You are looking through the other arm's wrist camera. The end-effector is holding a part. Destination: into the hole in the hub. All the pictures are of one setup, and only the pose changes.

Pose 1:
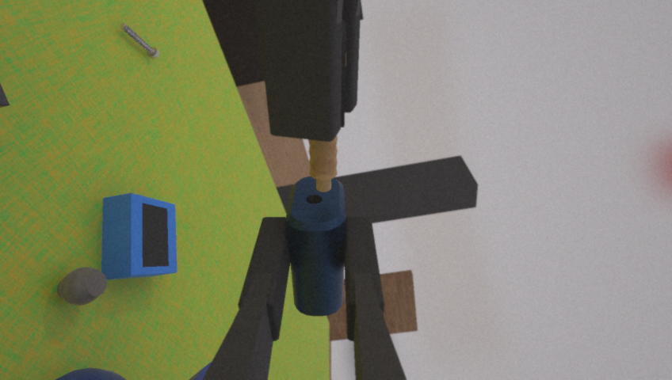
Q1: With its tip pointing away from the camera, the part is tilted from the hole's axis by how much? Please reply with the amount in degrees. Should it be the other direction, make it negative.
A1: 0
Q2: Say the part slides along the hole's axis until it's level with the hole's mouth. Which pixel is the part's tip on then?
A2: (324, 200)

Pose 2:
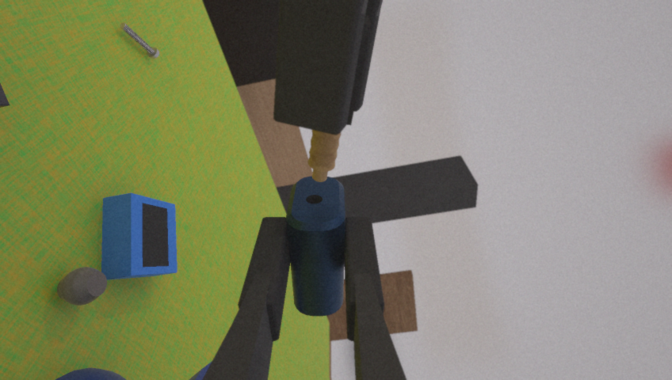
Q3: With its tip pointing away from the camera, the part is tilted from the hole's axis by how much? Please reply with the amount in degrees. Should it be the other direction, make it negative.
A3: +7
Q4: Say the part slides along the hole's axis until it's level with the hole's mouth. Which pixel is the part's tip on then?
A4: (319, 196)

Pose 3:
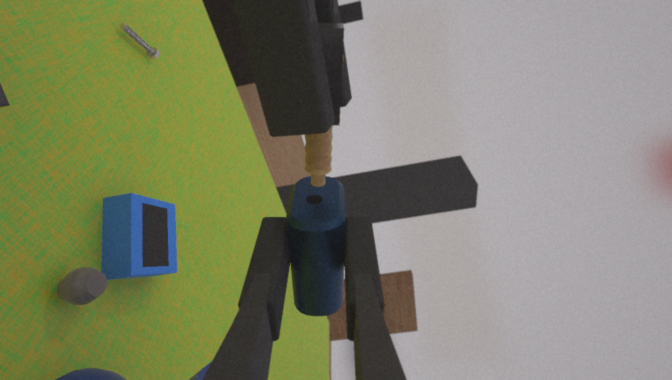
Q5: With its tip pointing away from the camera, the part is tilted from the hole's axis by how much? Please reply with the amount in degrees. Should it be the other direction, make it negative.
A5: 0
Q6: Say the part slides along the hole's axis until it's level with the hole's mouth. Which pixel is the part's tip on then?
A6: (318, 192)

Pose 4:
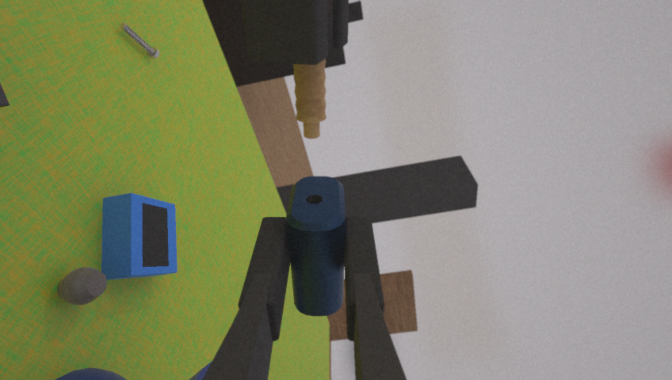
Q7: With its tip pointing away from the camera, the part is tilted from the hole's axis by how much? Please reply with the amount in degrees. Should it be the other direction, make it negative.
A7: 0
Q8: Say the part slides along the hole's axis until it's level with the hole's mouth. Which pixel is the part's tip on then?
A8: (314, 199)
